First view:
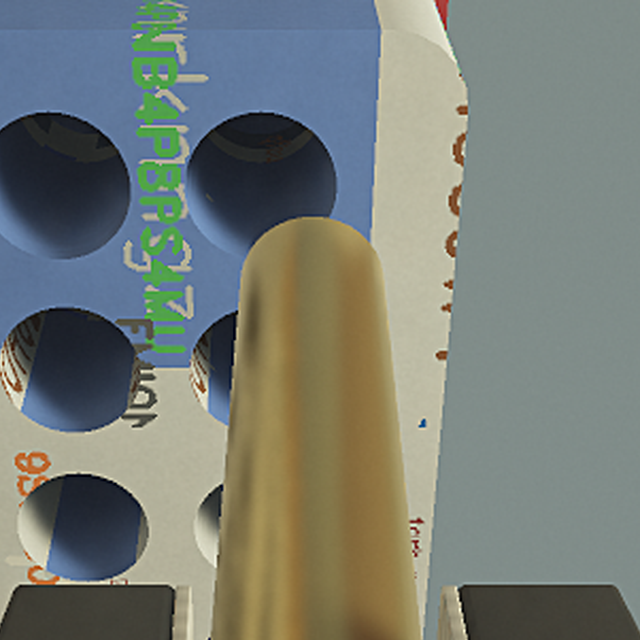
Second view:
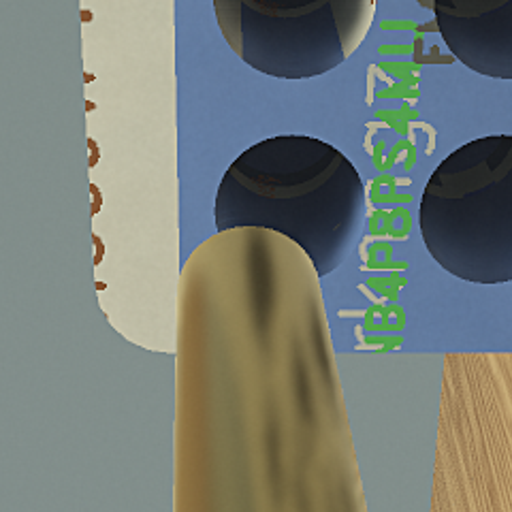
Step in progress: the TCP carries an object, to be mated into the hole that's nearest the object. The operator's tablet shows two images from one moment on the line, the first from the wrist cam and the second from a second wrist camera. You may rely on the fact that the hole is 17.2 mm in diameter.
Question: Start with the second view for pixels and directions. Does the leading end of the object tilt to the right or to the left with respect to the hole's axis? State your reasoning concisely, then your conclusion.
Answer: Leading end at (247, 289)
30 mm back along its center line: (260, 424)
If it were straight, that would be at (250, 424)
The difference has a component of 10.1 px to the right
At about 12.22 px/mm, that's 10.1 / 12.22 = 0.8 mm
Its tail end leans asin(0.8 / 30) = 2° that way, so its leading end points to the left
Answer: left

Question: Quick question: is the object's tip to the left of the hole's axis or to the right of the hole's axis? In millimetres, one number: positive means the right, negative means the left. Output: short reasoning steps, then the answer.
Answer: Leading end at (247, 289), hole at (290, 211)
Gap along the axis ≈ 24.0 mm
Pushed straight in, it lands at (246, 211)
Its miss has a component of 44.3 px to the left
Scale that way ≈ 8.84 px/mm
Offset = 44.3 / 8.84 = 5.0 mm
Answer: -5.0
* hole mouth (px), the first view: (260, 188)
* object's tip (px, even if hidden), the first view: (312, 277)
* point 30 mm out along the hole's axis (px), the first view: (261, 304)
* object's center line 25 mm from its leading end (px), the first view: (313, 401)
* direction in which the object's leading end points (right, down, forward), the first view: [0.03, -0.59, 0.81]
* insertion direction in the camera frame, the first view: [0.00, -0.59, 0.81]
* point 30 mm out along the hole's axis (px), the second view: (300, 312)
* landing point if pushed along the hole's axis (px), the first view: (305, 187)
